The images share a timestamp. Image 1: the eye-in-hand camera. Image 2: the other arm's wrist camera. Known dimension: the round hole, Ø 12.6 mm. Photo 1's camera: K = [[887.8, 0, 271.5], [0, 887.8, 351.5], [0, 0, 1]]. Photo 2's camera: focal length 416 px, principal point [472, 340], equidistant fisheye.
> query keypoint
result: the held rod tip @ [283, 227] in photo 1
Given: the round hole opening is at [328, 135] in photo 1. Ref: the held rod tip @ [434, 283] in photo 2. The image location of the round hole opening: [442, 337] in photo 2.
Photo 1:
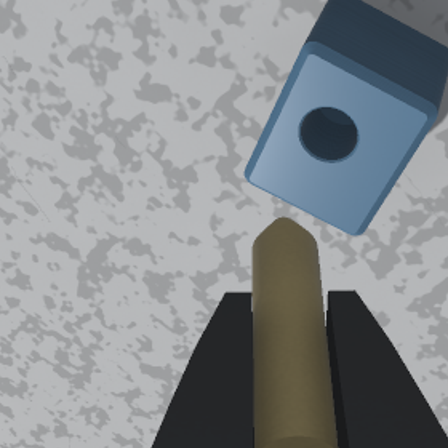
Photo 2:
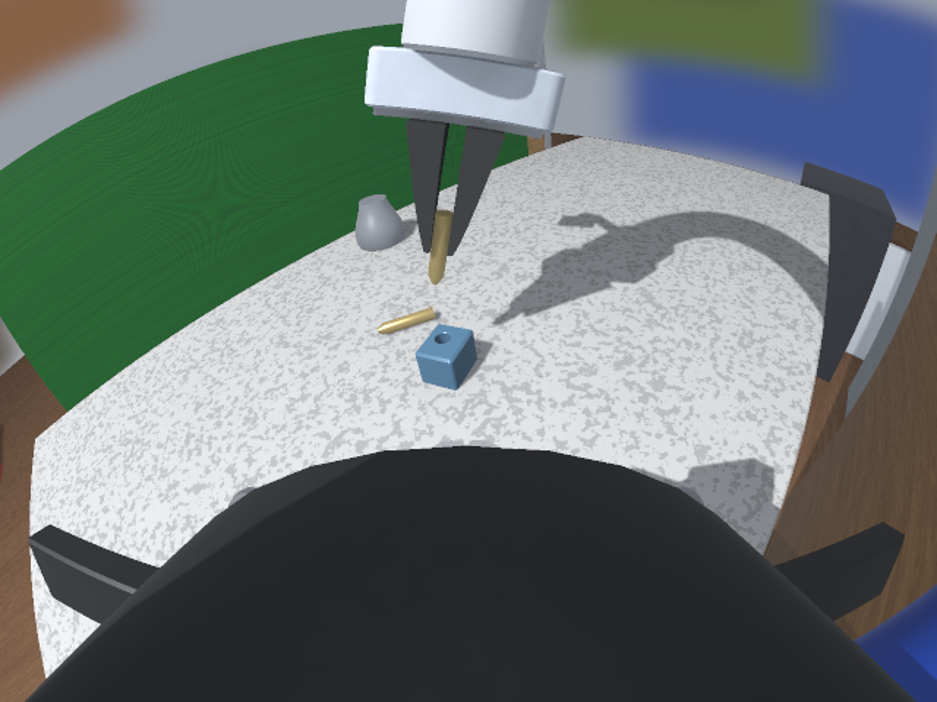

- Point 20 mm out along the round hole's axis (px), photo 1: [307, 184]
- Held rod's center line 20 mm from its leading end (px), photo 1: [287, 302]
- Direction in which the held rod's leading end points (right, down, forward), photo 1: [-0.02, -0.69, 0.72]
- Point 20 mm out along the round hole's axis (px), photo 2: [438, 316]
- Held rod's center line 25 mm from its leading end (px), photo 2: [439, 251]
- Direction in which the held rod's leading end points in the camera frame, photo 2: [-0.16, 0.76, 0.63]
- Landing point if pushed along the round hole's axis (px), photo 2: [444, 332]
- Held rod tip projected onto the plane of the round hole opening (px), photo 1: [335, 109]

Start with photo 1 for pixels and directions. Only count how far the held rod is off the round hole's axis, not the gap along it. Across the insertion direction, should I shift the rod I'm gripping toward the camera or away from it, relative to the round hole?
I should shift it away from the camera.

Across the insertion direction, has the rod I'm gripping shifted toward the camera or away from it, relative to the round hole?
It has shifted toward the camera.

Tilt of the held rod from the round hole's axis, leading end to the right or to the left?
Left

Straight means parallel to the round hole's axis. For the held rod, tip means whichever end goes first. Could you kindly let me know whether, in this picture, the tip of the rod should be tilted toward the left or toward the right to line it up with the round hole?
The tip should be tilted toward the right.

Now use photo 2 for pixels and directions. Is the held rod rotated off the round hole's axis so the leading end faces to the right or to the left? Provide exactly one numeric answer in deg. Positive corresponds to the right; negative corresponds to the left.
-16

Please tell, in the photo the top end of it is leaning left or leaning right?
right
